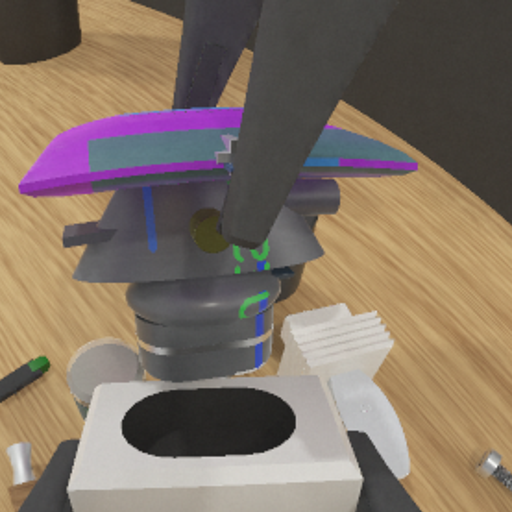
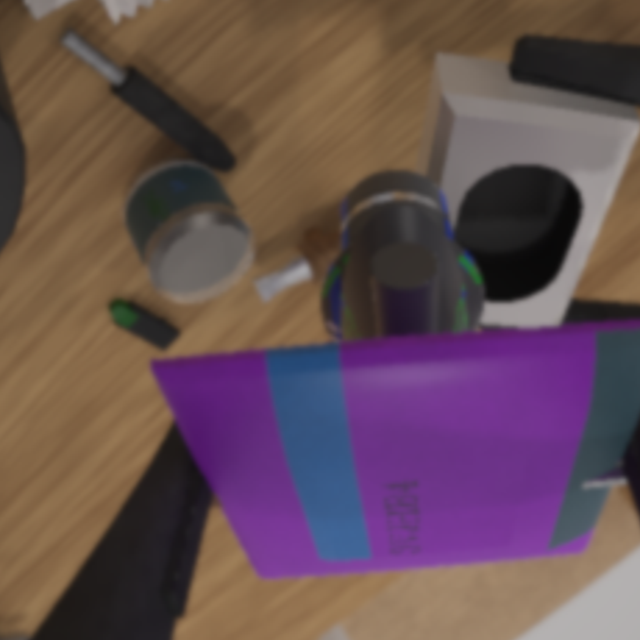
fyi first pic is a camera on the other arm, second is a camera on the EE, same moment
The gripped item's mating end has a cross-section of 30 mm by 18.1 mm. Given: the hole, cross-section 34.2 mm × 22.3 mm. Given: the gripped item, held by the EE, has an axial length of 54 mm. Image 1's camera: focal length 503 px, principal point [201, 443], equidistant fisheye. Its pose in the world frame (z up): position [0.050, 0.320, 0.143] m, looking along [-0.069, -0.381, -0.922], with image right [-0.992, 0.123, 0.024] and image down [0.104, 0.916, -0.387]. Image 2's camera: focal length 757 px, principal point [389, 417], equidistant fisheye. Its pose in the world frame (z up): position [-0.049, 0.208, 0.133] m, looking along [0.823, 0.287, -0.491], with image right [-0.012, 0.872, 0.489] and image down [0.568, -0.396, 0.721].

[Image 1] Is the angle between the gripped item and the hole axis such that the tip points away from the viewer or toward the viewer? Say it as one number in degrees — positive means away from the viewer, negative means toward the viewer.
3

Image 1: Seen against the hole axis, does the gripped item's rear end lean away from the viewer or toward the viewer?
Toward

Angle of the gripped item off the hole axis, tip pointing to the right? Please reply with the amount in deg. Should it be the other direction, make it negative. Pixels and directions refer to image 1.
0

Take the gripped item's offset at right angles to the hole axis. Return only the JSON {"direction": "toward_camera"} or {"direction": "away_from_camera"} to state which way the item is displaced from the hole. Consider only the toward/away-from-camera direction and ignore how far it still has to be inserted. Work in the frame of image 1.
{"direction": "away_from_camera"}

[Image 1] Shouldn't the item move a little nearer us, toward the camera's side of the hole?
Yes

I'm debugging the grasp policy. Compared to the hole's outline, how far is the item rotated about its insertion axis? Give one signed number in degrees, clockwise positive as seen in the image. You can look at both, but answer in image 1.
-10°

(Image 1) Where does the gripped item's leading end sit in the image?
[206, 357]

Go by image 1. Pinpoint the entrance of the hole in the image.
[208, 419]

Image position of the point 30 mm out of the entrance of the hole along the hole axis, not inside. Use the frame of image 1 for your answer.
[202, 271]

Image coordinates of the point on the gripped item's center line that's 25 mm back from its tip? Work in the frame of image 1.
[202, 253]

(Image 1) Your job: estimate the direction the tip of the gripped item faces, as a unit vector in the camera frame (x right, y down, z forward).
[0.04, 0.75, 0.66]

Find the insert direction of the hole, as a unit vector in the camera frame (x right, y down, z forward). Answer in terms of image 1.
[0.04, 0.78, 0.63]

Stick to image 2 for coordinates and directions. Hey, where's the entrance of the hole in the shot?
[513, 239]

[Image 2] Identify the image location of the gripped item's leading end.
[395, 234]

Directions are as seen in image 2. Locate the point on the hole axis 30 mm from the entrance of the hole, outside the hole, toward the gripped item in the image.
[537, 370]

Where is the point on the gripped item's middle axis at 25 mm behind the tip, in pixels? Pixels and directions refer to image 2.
[406, 343]

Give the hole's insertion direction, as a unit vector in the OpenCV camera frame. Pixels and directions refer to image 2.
[-0.02, -0.82, 0.57]

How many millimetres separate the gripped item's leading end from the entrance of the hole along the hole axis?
1.7 mm

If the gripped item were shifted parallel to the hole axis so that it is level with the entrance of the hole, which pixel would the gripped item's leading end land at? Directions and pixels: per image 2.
[395, 227]

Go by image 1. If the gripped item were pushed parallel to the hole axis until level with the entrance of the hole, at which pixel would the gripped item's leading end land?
[206, 363]

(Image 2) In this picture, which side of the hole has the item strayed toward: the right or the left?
It has strayed toward the left.
